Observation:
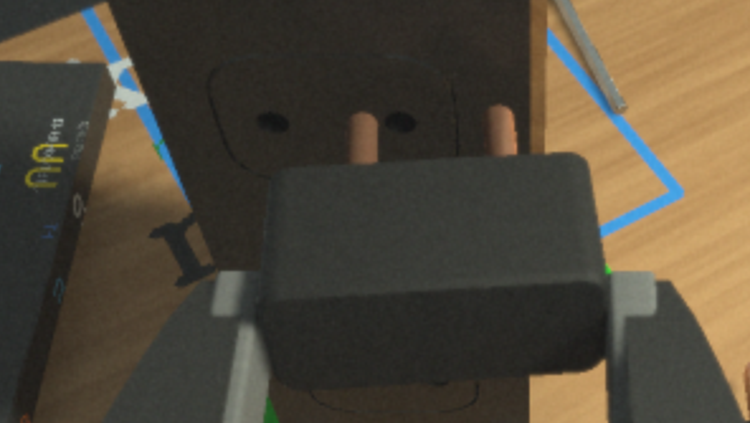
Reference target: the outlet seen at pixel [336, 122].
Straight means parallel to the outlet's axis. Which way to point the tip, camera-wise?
Toward the camera.
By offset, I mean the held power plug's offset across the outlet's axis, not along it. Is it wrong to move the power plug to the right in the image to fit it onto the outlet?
Yes
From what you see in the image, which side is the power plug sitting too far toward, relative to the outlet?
The right
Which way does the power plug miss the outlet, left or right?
right
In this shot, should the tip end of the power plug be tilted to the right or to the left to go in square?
It should be tilted to the right.
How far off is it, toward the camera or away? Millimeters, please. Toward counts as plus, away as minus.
+10 mm
